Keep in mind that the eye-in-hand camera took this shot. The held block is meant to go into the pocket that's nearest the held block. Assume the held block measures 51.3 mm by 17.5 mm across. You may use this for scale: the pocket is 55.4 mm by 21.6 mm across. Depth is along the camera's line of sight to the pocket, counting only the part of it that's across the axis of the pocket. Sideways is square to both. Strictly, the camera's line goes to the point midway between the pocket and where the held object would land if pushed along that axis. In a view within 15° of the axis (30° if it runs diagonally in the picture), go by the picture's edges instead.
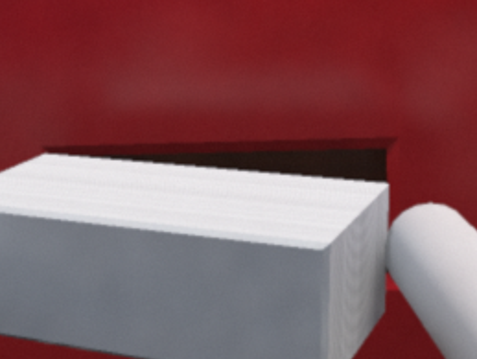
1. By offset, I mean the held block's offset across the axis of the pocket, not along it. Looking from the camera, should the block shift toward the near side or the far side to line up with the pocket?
Far side
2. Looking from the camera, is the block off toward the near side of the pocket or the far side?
Near side
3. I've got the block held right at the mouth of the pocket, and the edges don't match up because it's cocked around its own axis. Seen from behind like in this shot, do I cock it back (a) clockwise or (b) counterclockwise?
b
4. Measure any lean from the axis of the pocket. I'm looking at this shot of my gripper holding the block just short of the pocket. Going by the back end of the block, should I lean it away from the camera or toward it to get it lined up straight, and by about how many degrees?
Toward the camera, 7°
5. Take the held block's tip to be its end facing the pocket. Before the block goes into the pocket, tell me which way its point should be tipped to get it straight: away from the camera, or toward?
Away
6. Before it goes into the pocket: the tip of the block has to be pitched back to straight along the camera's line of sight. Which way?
Away from the lens
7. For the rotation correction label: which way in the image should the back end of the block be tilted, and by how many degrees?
Right, 13°
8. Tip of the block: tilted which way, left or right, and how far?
13° to the right
